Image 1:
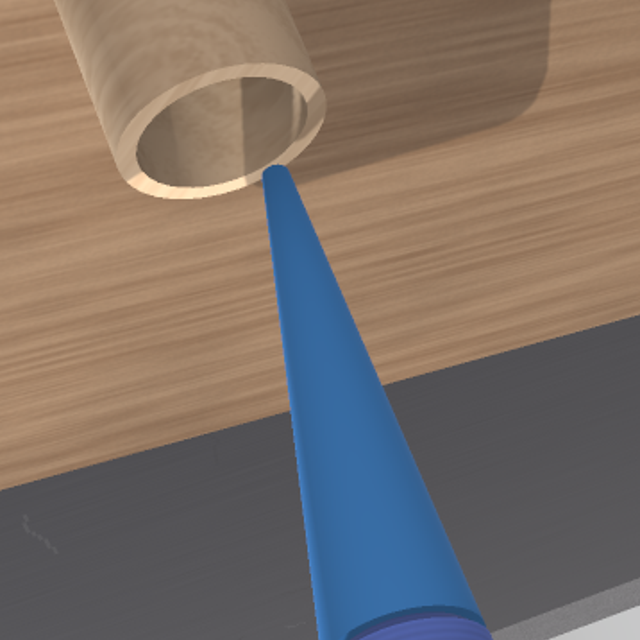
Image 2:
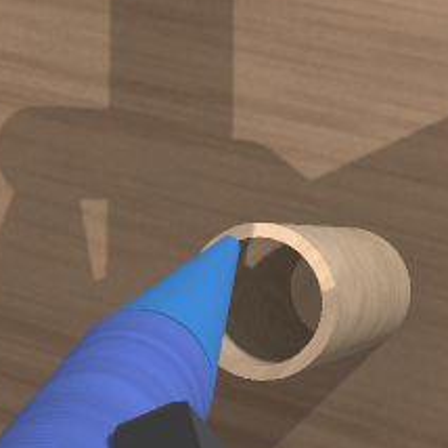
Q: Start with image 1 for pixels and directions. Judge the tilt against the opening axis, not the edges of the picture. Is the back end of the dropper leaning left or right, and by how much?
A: Left, 5°
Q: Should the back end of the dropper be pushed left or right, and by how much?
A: Right, 5°
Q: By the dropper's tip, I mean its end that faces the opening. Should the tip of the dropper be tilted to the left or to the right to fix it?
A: The tip should be tilted to the left.
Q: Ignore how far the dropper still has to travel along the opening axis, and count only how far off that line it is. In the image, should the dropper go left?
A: Yes
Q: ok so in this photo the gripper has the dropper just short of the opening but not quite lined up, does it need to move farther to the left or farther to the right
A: farther to the left
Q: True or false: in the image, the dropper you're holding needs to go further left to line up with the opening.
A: True
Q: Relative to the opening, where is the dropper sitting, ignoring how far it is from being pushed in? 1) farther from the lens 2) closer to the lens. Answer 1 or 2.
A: 1
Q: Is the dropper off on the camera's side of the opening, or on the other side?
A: the other side
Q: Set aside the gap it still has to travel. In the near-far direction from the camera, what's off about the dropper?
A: It's too far from the camera.
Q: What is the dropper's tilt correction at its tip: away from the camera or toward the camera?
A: The tip needs 14° toward the camera.
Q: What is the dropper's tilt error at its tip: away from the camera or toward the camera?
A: The tip is off by 14° away from the camera.
